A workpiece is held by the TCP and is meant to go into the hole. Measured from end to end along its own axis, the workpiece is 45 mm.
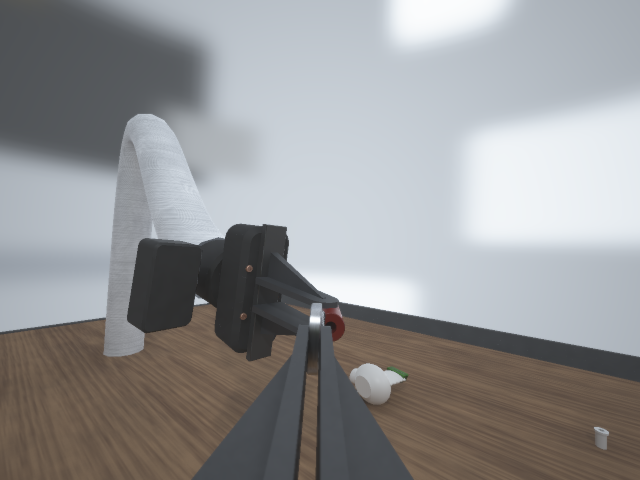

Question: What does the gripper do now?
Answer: Swing the workpiece's back end 3° right, pivoting on its leading end. Move the workpiece 5.7 mm right and 7.3 mm toward the bottom of the picture. Then push it straight in.
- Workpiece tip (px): [319, 315]
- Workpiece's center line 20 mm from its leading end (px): [317, 325]
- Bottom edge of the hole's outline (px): [330, 333]
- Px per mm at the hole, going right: 1.9
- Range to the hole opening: 14.8 cm
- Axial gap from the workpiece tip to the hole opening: 4.8 mm
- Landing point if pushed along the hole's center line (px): [319, 313]
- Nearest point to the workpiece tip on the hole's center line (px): [331, 330]
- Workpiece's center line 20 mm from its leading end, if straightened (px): [319, 326]
